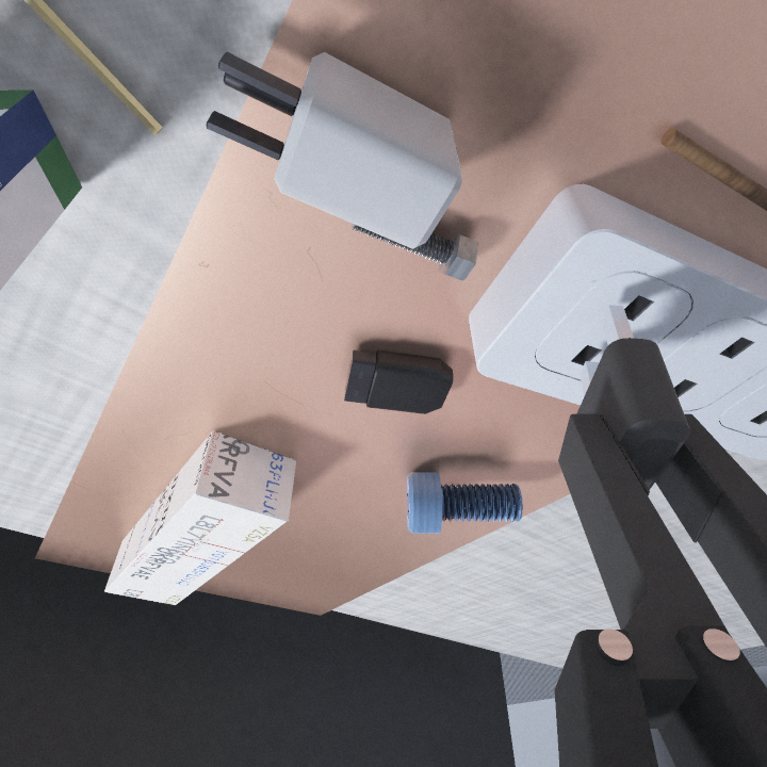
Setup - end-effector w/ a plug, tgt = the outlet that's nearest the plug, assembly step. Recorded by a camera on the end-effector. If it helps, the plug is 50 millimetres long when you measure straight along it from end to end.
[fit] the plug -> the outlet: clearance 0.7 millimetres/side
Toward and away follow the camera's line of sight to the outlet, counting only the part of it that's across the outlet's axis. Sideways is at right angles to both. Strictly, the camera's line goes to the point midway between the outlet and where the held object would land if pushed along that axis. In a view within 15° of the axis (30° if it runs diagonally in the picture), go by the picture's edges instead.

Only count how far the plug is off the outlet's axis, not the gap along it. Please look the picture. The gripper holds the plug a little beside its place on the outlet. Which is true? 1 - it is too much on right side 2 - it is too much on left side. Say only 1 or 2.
2
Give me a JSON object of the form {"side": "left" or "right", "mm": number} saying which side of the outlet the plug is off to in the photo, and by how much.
{"side": "left", "mm": 3.6}
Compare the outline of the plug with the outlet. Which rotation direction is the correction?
Clockwise
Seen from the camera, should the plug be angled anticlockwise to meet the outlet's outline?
No
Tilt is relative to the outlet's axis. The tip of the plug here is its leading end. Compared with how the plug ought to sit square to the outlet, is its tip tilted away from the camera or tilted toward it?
Away from the camera
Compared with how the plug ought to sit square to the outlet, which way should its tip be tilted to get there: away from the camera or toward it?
Toward it
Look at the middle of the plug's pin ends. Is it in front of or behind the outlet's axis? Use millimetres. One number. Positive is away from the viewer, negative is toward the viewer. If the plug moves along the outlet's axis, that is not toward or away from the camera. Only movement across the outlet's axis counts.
-4.3
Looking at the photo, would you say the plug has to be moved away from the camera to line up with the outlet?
Yes
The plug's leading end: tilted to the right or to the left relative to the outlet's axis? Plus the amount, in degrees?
right, 4.5°
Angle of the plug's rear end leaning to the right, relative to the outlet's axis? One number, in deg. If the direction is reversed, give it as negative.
-4.5
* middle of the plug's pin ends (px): [599, 341]
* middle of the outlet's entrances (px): [609, 333]
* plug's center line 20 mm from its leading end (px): [612, 389]
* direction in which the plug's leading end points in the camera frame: [0.13, -0.72, 0.69]
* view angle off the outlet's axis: 48.6°
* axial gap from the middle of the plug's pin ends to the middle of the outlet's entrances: 5.5 mm
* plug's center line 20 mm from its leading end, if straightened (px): [620, 392]
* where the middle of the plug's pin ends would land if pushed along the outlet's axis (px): [594, 329]
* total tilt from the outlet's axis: 7.8°
